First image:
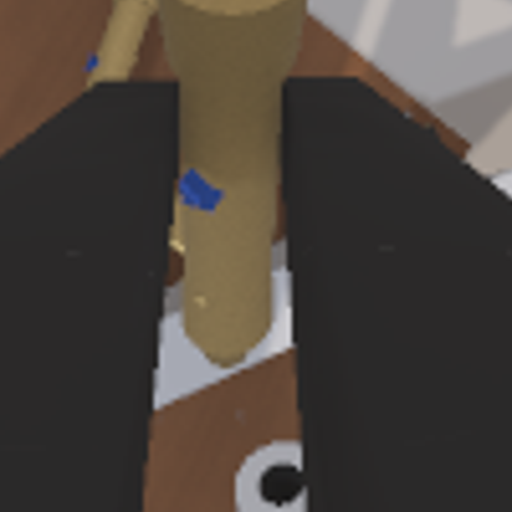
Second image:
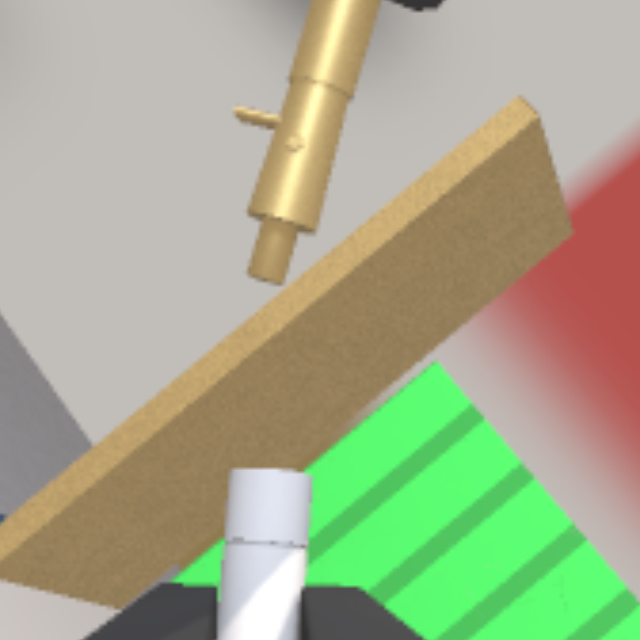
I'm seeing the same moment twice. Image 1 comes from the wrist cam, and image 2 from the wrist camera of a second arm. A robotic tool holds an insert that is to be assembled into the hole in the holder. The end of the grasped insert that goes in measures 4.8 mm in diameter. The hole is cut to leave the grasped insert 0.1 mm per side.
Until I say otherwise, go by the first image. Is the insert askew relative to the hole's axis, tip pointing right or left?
Left

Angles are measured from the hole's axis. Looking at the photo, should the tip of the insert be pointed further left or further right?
It should be pointed further right.

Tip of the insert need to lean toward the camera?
Yes
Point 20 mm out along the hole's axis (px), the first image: [261, 367]
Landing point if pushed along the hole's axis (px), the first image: [252, 485]
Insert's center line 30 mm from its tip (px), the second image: [330, 53]
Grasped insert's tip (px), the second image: [264, 280]
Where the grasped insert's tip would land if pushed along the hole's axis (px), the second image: [247, 471]
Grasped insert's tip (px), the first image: [226, 346]
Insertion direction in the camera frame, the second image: [-0.06, 0.96, -0.26]
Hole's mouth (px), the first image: [281, 484]
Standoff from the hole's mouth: 23.8 mm
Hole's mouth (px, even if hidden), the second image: [271, 473]
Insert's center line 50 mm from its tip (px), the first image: [231, 77]
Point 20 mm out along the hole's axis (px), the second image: [285, 313]

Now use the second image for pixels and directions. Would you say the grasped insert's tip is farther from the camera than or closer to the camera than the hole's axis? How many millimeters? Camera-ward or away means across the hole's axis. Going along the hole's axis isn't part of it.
Closer, 1.0 mm

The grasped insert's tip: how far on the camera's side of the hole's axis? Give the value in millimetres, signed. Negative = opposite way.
1.0
